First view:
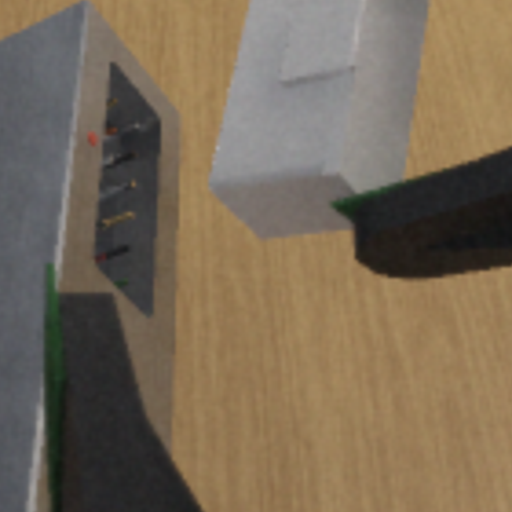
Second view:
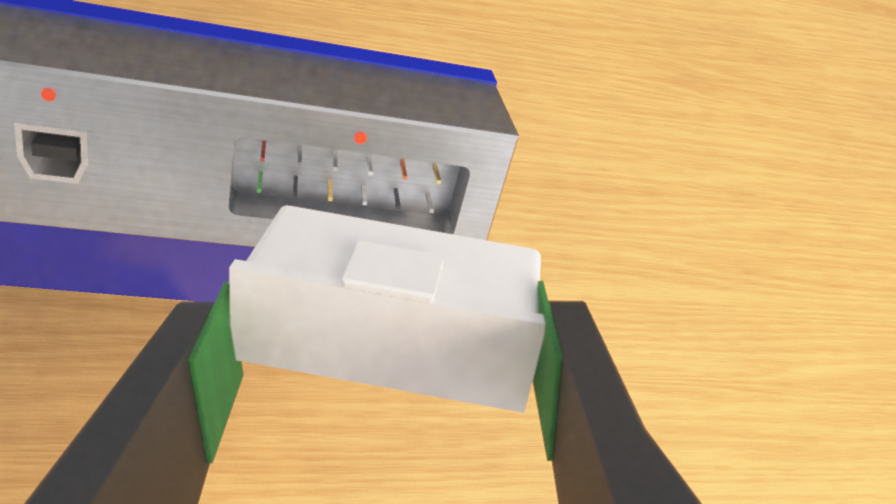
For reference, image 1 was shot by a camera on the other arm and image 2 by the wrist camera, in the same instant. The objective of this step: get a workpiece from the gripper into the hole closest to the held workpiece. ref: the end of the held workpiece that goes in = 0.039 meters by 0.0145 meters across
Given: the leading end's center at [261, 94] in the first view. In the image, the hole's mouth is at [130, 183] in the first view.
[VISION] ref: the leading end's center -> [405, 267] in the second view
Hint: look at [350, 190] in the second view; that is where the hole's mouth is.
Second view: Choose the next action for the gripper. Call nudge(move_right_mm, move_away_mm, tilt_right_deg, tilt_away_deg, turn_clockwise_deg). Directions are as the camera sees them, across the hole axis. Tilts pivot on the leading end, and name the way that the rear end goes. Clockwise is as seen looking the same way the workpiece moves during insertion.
nudge(-7.1, -2.0, 15, 6, 5)
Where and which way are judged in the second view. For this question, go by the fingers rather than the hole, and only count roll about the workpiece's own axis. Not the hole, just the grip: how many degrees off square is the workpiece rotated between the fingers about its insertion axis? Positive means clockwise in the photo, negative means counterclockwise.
7°
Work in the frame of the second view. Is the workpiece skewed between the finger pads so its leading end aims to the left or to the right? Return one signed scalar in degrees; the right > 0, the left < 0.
+8
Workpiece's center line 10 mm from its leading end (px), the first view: [327, 80]
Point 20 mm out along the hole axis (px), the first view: [258, 134]
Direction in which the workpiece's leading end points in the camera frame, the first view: [-0.73, 0.11, 0.68]
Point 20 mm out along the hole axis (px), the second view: [356, 260]
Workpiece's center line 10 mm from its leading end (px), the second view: [393, 305]
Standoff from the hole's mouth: 21 mm
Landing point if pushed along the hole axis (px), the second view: [393, 196]
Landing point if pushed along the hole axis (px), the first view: [133, 146]
